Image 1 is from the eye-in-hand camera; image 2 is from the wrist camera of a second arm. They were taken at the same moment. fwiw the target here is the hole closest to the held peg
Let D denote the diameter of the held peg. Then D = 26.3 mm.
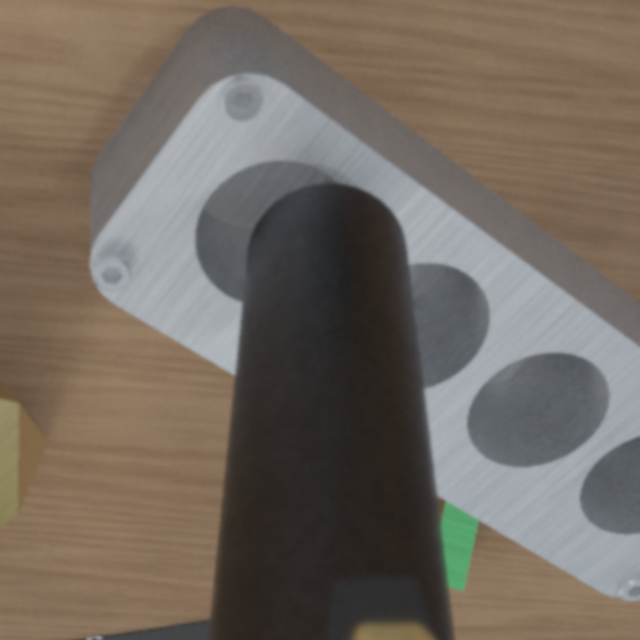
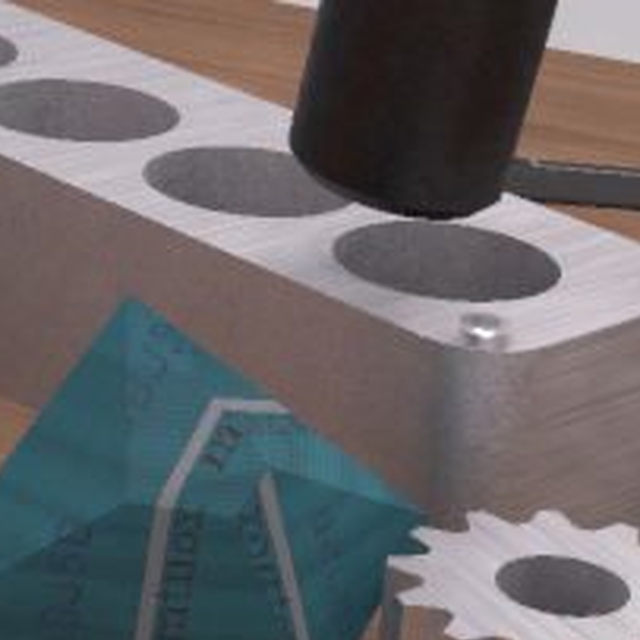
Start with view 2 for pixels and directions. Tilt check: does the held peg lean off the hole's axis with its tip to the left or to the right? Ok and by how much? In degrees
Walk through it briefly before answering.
Tip at (391,179)
20 mm back along its center line: (434,16)
If it were straight, that would be at (411,10)
The difference has a component of 24.3 px to the right
At about 8.74 px/mm, that's 24.3 / 8.74 = 2.8 mm
Its back end leans asin(2.8 / 20) = 8° that way, so its tip points to the left
=> 8 degrees left
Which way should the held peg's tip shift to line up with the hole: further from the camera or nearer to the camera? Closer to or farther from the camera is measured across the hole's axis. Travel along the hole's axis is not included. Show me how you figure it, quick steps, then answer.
View 2: tip at (391,179), hole at (446,260)
View 1: tip at (326,253), hole at (274,236)
Let g be the gap along the axis, d the offset away from view 2's camera, and s the offset to the right in view 2
s ≈ -7.6 mm
In view 2 it looks 8.5 mm out along the axis: 0.94 g + 0.33 d = 8.5
In view 1 it looks 4.7 mm out along the axis: 0.48 g + 0.86 d - 0.17 s = 4.7
Solving: g = 9.5 mm, d = -1.3 mm
=> further
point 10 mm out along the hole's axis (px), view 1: (281,265)
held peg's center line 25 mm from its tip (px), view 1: (327,329)
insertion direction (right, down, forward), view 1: [-0.04, -0.67, 0.74]
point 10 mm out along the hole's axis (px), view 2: (456,179)
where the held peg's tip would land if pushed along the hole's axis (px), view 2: (383,256)
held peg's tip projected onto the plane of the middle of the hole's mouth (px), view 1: (318,226)
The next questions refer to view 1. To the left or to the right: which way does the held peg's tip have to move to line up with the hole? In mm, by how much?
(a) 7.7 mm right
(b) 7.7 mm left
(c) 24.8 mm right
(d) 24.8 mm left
b
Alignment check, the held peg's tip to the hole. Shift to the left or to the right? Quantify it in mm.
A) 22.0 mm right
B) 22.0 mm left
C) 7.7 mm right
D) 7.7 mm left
D
